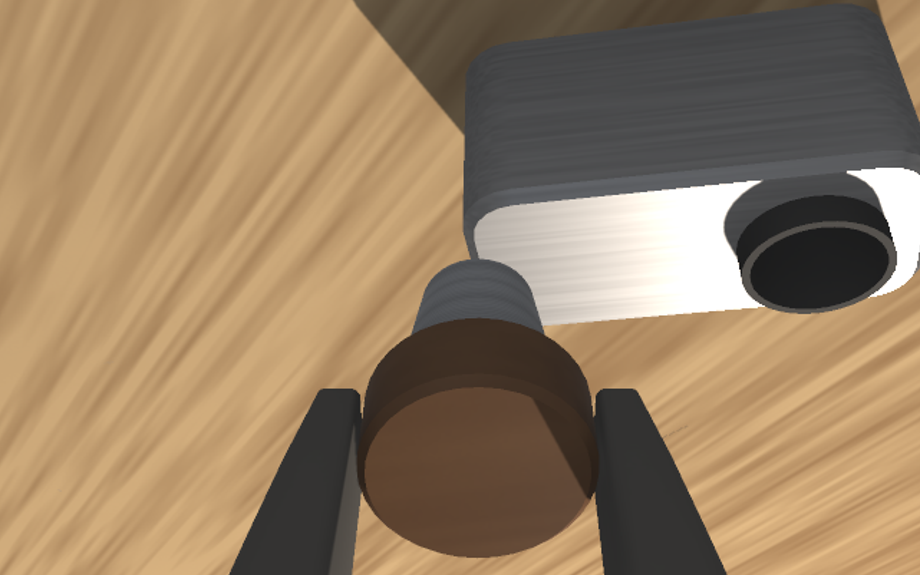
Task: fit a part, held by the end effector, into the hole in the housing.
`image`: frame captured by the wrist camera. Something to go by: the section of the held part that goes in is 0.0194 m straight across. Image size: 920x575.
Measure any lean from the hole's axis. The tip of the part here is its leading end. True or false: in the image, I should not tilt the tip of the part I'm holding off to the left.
True
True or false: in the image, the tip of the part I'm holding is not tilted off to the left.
False
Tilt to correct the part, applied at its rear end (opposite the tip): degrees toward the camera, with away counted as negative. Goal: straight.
-18.8°
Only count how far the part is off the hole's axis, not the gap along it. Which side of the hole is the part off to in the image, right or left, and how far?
Left, 48.5 mm
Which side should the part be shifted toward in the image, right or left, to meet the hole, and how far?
Right, 48.5 mm
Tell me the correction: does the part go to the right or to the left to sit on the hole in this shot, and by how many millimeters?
To the right, 48.5 millimeters
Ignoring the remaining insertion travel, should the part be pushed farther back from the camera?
Yes.
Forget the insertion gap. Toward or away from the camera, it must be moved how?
Away from the camera
